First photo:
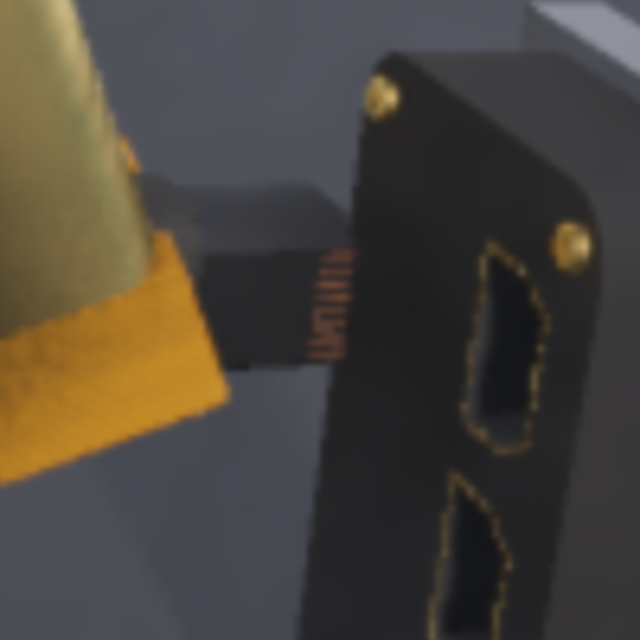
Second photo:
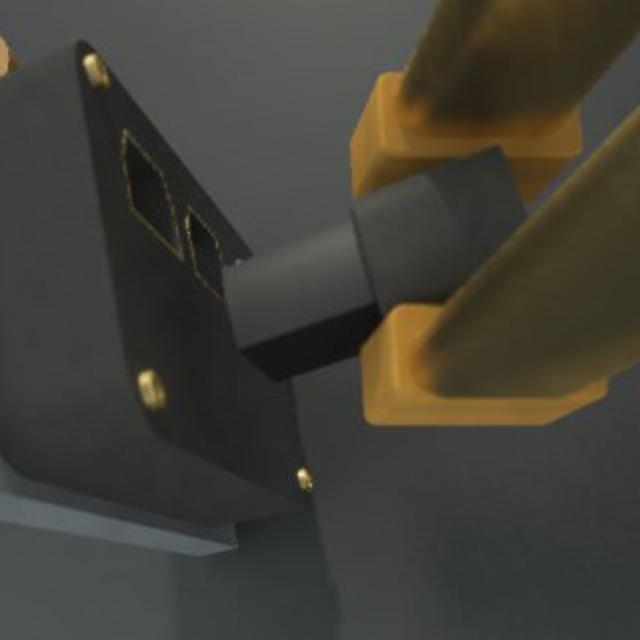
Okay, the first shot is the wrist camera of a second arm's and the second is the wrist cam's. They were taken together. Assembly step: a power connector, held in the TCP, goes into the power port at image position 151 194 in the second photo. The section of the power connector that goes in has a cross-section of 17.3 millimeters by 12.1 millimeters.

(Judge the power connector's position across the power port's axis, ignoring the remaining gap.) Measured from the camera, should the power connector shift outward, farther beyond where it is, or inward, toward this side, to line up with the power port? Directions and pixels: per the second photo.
Outward

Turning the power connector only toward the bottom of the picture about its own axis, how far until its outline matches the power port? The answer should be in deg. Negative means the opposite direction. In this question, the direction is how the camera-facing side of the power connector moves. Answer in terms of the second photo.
0.0

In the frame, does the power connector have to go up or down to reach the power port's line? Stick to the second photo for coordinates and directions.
It has to go up in the frame.

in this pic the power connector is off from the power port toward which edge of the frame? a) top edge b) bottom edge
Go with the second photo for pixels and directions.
b

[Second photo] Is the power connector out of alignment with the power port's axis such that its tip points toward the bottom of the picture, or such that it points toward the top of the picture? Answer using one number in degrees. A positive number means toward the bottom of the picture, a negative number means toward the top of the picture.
2.4

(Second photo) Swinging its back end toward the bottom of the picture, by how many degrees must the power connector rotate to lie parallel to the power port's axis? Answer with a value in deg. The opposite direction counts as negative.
2.4

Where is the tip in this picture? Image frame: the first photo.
[326, 282]

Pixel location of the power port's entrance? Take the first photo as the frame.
[504, 357]

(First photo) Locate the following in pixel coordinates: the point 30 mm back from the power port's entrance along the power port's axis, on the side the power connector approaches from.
[213, 371]

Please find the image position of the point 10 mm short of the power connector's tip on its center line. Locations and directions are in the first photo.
[236, 286]

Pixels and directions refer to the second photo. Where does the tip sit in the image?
[245, 326]

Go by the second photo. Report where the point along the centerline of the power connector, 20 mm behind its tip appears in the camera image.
[395, 272]

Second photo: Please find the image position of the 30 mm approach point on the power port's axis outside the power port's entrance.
[361, 115]

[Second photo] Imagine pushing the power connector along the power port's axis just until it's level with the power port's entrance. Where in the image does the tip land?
[181, 345]

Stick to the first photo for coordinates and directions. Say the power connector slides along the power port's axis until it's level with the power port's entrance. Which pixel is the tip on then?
[407, 279]
